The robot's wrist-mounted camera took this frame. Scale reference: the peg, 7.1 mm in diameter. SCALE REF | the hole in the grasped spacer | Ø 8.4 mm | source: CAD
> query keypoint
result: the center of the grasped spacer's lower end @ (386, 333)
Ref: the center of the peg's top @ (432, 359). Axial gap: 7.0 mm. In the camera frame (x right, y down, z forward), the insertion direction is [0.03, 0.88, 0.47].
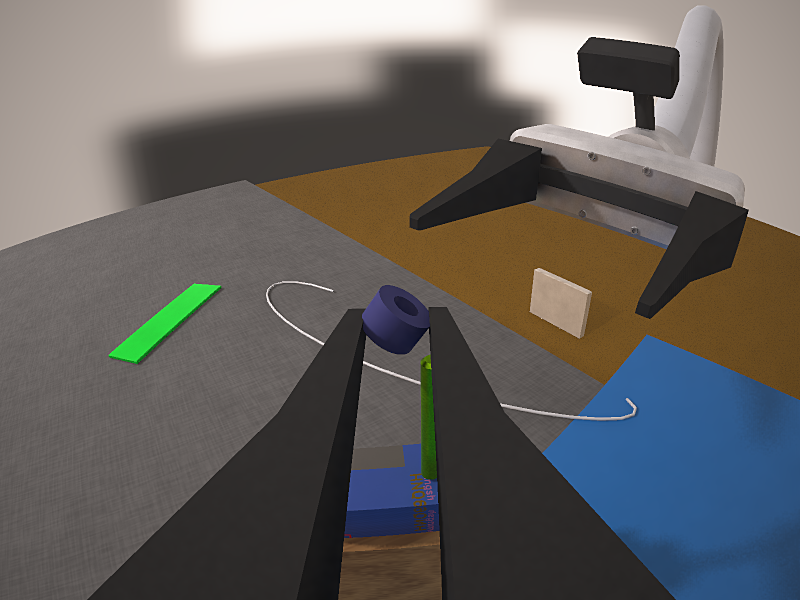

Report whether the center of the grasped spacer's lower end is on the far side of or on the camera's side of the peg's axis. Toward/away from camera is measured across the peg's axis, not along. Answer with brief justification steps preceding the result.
Bottom at (386, 333), peg at (432, 359)
Gap along the axis ≈ 7.0 mm
Pushed straight on, it lands at (387, 352)
Its miss has a component of 7.9 px away from the camera
Scale that way ≈ 1.9 px/mm
Offset = 7.9 / 1.9 = 4.2 mm
=> far side
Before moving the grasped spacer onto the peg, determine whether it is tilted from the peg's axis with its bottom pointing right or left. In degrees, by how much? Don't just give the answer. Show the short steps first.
Bottom at (386, 333)
10 mm back along its center line: (404, 308)
If it were straight, that would be at (384, 303)
The difference has a component of 19.4 px right
At about 3.46 px/mm, that's 19.4 / 3.46 = 5.6 mm
Its rear end leans asin(5.6 / 10) = 34° that way, so its bottom points left
=> left, 34°
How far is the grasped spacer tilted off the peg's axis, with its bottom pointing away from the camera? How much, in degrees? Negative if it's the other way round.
2
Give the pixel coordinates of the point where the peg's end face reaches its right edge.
(440, 358)
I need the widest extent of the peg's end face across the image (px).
16 px
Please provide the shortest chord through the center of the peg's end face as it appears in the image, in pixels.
9 px
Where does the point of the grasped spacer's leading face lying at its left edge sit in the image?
(359, 319)
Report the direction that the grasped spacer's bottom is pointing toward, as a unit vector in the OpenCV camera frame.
[-0.53, 0.73, 0.42]
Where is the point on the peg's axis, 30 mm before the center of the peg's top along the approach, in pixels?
(432, 267)
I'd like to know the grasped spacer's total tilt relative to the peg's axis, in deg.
34°
